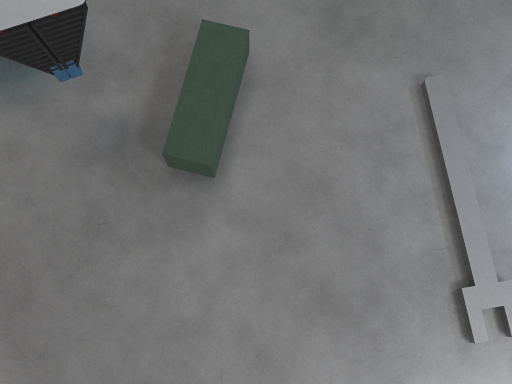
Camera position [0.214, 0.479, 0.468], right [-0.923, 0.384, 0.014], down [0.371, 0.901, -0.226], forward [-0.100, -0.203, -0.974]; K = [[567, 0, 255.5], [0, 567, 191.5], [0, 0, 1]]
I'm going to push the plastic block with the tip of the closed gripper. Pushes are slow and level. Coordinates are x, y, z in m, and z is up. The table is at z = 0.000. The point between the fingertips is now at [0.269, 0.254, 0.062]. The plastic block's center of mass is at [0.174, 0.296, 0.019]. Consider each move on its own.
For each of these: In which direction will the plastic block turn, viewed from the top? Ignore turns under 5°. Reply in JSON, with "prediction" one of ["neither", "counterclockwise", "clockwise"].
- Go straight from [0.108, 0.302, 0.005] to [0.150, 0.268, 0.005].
{"prediction": "counterclockwise"}
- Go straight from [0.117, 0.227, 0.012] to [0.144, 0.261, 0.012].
{"prediction": "neither"}
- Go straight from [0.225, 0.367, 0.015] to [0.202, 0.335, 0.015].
{"prediction": "neither"}
